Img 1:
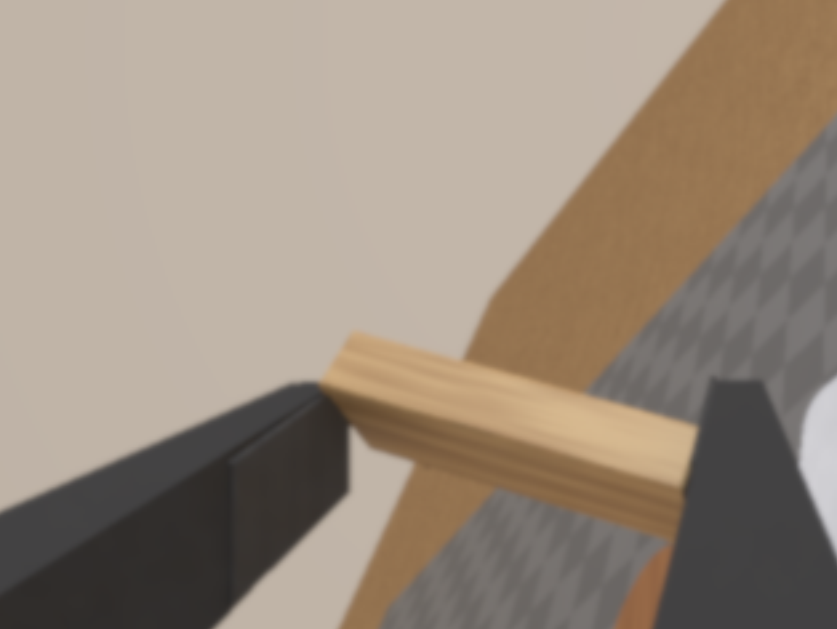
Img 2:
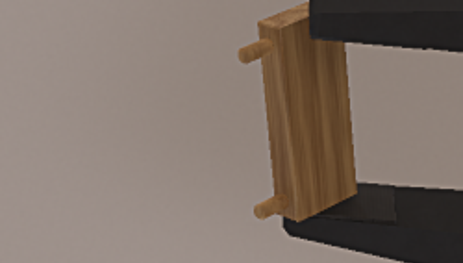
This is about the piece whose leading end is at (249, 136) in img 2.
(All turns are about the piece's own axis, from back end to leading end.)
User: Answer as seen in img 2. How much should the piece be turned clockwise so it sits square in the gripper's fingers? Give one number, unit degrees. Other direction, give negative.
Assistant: 16
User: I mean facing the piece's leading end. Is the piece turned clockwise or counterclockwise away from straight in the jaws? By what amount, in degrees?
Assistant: 16° counterclockwise
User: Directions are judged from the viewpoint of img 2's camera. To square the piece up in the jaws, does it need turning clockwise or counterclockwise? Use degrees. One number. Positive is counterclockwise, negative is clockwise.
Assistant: -16
